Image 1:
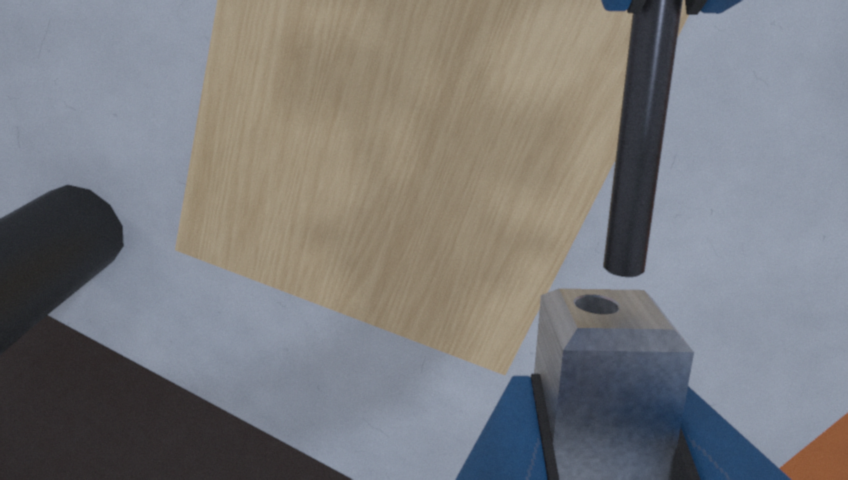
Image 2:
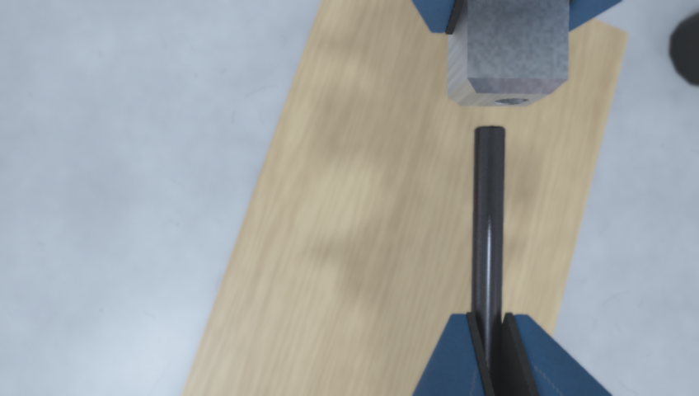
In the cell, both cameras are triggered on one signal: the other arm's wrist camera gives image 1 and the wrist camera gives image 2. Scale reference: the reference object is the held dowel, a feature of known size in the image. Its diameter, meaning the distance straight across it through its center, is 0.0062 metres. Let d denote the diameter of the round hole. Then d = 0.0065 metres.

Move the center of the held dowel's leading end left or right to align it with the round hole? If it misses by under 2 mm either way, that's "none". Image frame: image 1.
left

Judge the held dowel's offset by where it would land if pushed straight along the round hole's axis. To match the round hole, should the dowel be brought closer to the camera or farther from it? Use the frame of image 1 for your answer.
Closer

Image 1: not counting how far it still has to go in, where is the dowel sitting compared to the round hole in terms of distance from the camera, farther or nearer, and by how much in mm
farther, 2.7 mm
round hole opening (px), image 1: [596, 304]
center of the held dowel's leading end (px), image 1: [623, 270]
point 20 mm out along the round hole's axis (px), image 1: [612, 177]
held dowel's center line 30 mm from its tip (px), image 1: [649, 69]
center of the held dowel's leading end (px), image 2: [489, 127]
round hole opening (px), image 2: [511, 101]
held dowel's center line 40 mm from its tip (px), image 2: [486, 323]
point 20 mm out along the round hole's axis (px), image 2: [510, 201]
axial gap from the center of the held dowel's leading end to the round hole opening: 4.9 mm
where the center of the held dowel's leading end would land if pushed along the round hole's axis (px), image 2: [490, 102]
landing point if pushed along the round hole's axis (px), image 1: [619, 300]

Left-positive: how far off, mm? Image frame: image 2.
4.2 mm

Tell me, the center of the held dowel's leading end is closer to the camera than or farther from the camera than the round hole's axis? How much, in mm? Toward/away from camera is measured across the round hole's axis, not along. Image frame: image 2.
farther, 0.4 mm
